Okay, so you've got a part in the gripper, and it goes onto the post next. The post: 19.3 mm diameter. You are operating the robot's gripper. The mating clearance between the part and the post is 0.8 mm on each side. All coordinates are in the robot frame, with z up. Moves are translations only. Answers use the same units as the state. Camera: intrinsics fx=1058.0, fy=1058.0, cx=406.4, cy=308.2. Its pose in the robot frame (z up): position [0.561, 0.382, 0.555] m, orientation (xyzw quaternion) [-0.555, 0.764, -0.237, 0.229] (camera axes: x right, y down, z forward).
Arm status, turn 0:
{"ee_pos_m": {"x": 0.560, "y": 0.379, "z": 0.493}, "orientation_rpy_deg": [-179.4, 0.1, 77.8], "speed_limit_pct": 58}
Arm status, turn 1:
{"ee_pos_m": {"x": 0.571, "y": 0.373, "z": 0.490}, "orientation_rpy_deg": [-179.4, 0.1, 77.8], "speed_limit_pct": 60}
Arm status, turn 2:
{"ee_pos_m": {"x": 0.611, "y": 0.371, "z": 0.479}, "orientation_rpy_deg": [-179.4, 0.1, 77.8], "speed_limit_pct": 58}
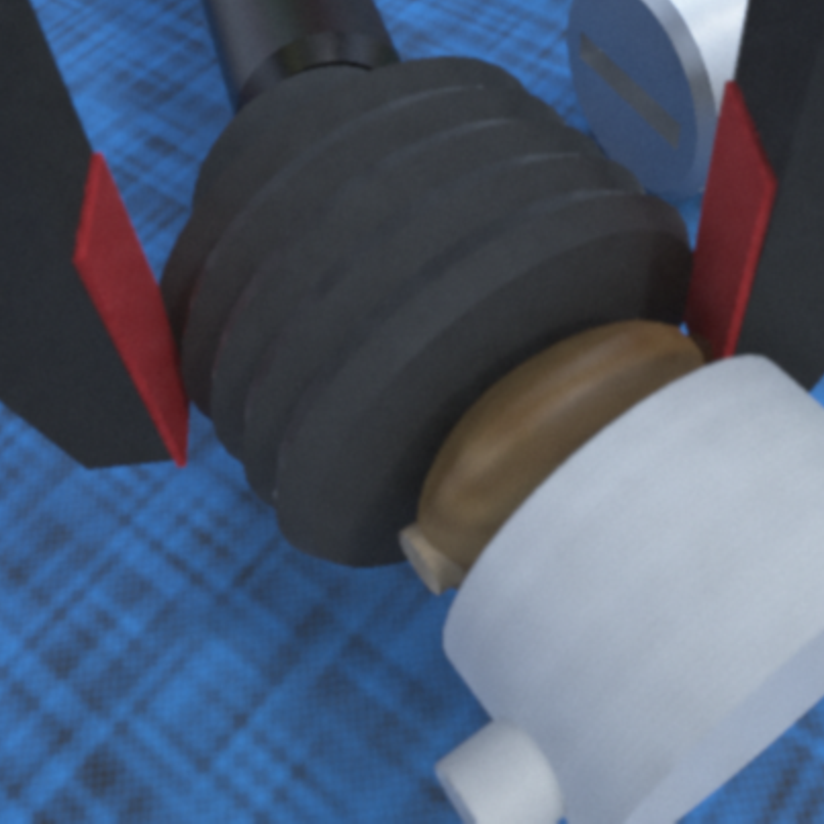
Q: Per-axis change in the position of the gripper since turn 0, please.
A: {"x": 0.051, "y": -0.008, "z": -0.014}

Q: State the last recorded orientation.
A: [-179.4, 0.1, 77.8]

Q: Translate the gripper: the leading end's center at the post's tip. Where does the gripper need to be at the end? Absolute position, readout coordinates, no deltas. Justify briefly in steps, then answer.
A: Now at {"x": 0.611, "y": 0.371, "z": 0.479}
Move by {"x": 0.010, "y": -0.005, "z": -0.003}
x: 0.611 + 0.010 = 0.621
y: 0.371 - 0.005 = 0.366
z: 0.479 - 0.003 = 0.476
Final answer: {"x": 0.621, "y": 0.366, "z": 0.476}
